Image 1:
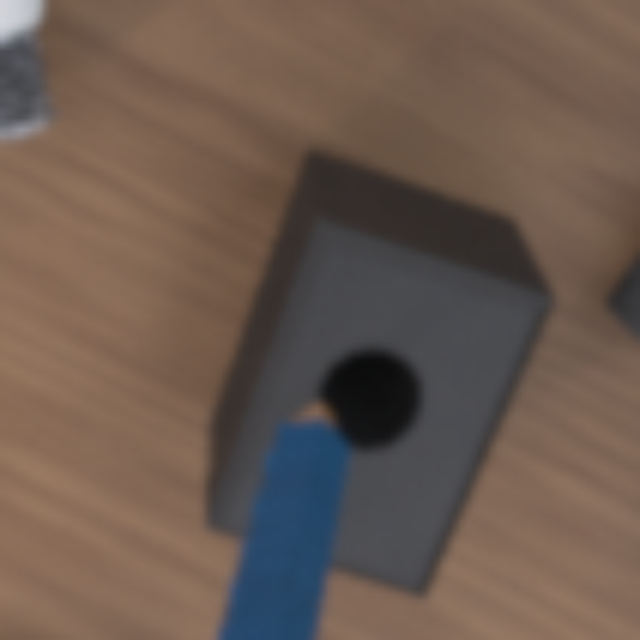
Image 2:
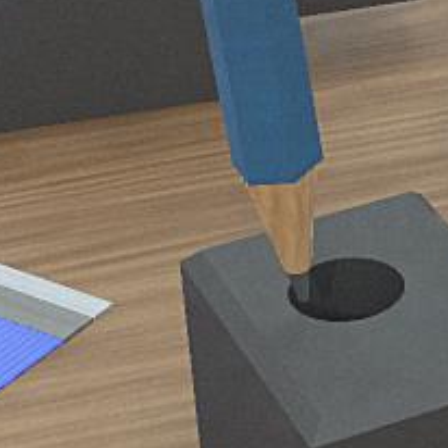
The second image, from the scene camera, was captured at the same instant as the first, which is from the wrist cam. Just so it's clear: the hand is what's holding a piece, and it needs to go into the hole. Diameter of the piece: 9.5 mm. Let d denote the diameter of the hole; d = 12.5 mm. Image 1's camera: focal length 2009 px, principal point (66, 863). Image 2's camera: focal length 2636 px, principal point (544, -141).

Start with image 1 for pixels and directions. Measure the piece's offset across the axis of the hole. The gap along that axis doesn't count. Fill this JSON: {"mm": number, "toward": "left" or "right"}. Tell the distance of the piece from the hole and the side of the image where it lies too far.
{"mm": 6, "toward": "left"}
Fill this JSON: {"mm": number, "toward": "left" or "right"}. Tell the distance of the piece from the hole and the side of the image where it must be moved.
{"mm": 6, "toward": "right"}
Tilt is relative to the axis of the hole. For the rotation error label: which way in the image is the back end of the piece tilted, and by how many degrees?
Left, 6.0°
